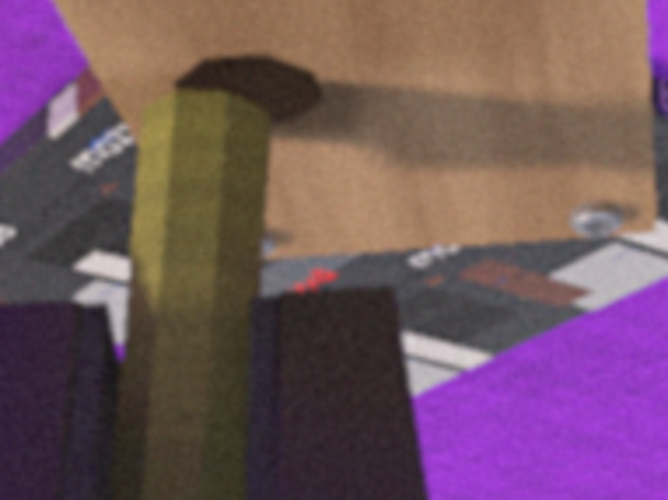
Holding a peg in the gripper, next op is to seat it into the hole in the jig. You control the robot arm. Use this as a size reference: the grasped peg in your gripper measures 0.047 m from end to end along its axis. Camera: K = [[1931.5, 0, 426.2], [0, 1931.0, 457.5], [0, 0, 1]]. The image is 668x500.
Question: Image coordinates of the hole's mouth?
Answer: [249, 91]

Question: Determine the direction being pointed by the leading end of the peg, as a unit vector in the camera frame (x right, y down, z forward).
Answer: [0.03, -0.96, 0.29]

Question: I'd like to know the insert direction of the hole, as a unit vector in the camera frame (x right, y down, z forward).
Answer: [-0.01, -0.95, 0.31]

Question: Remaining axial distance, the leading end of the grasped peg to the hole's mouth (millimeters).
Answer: 1.4 mm

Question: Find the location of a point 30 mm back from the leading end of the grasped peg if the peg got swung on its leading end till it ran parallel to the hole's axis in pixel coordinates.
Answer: [200, 461]

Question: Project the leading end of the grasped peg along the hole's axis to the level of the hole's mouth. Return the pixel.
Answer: [208, 102]

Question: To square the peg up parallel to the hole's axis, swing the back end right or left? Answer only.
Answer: right

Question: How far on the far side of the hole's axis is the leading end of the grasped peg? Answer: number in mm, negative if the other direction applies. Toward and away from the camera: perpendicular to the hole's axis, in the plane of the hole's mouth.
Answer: 2.1

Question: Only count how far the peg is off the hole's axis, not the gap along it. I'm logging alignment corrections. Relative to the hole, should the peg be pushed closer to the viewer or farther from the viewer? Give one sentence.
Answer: It should be pushed closer to the viewer.
